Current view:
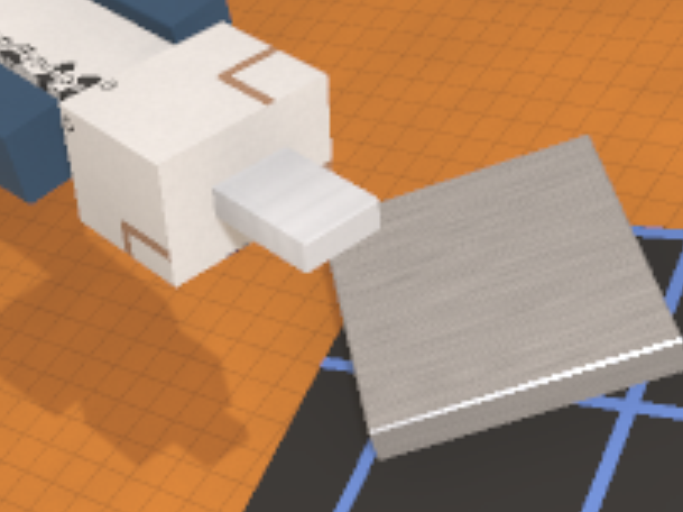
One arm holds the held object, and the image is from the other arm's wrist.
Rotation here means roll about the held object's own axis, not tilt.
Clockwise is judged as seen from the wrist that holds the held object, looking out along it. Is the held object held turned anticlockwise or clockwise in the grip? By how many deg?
8 degrees anticlockwise
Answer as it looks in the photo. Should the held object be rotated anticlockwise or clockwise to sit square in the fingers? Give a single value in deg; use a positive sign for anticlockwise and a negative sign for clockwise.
8
